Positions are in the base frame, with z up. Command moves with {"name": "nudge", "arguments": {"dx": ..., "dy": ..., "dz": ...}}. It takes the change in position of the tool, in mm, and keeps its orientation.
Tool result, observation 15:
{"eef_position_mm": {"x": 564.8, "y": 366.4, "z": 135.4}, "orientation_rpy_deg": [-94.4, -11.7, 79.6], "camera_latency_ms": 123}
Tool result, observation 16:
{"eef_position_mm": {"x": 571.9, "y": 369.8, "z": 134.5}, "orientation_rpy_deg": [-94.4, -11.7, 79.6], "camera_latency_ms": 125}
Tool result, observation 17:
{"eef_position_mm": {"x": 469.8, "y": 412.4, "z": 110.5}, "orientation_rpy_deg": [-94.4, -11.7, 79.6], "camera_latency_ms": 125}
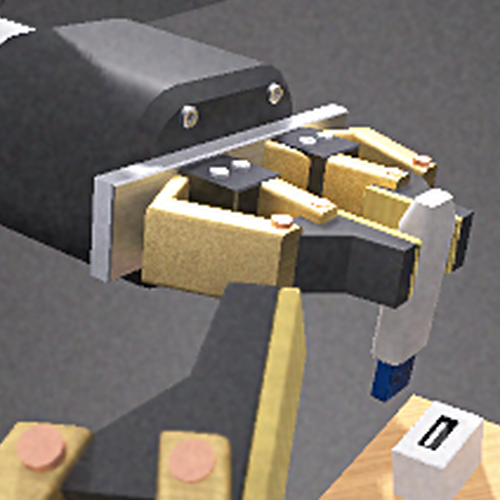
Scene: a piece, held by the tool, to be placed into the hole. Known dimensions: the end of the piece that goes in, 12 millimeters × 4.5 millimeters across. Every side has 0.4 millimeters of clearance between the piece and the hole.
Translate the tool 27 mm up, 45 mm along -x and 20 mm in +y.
{"name": "nudge", "arguments": {"dx": -45.0, "dy": 20.0, "dz": 27.0}}
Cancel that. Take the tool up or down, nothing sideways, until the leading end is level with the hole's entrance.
{"name": "nudge", "arguments": {"dx": 0.0, "dy": 0.0, "dz": -7.2}}
